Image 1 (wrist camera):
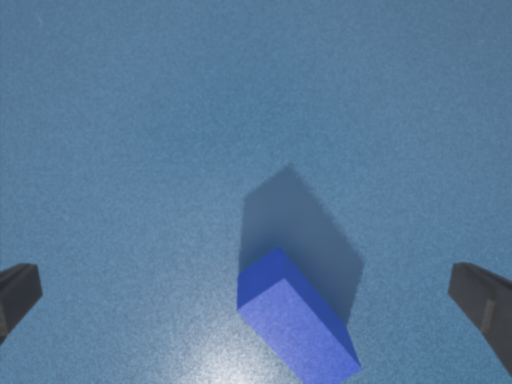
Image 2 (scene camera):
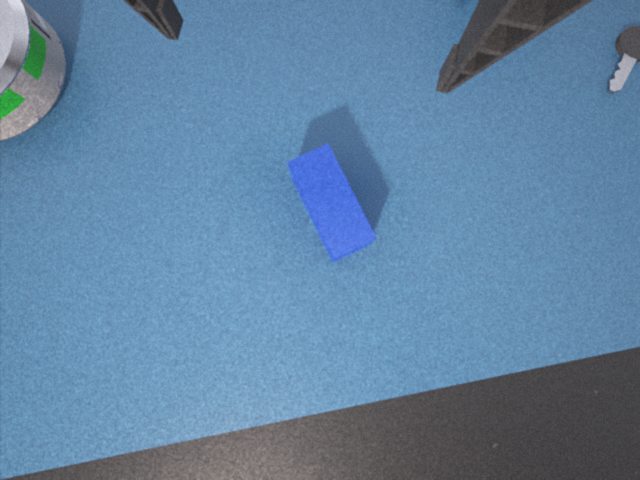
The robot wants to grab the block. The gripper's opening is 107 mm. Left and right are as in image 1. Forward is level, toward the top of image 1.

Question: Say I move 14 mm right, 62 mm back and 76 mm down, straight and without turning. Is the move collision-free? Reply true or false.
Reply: false

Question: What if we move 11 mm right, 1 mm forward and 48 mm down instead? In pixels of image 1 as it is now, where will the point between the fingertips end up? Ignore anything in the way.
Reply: [276, 209]

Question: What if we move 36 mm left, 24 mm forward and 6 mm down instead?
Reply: [104, 183]

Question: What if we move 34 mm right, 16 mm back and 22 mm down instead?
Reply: [352, 284]
